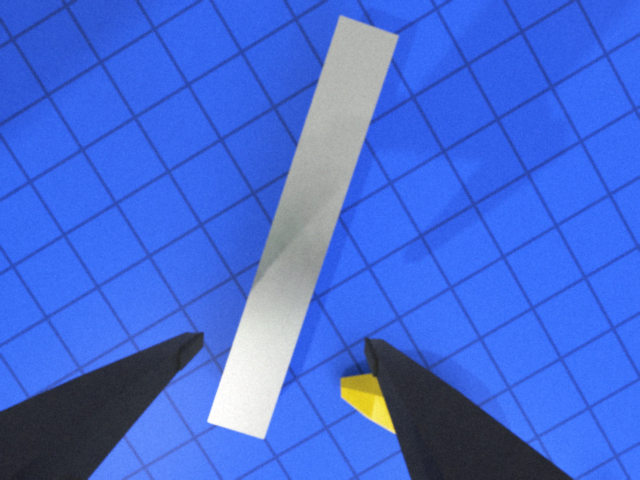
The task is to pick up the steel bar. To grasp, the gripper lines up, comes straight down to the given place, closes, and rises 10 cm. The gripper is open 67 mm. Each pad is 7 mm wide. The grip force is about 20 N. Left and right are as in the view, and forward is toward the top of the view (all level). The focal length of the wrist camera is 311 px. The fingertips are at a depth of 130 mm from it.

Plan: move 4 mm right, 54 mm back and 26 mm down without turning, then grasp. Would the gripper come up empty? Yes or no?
Yes

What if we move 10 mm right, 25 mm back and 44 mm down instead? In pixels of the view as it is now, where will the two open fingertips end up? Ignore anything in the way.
(251, 354) and (370, 358)

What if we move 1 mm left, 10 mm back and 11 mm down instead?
(210, 351) and (357, 356)

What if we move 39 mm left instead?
(111, 339) and (272, 345)

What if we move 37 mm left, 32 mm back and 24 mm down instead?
(147, 385) and (282, 389)

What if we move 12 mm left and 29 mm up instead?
(134, 372) and (340, 379)
